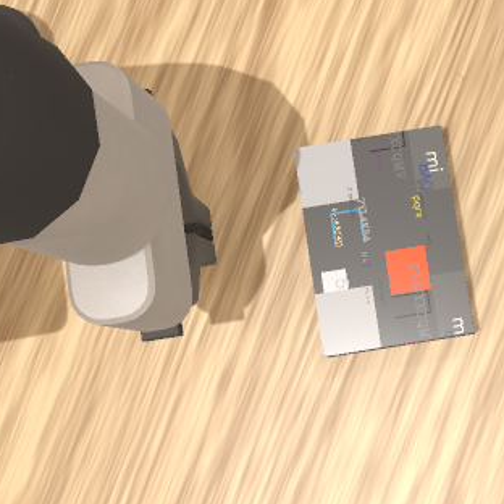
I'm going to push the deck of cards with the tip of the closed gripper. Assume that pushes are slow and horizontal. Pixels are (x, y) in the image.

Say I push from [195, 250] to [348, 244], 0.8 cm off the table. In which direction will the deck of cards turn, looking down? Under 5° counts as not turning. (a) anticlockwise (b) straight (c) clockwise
b
